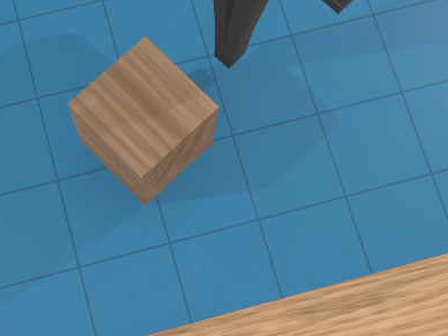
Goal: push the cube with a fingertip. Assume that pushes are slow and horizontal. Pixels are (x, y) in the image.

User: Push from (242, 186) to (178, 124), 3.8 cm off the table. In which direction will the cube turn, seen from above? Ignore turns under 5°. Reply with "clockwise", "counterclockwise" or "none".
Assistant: counterclockwise
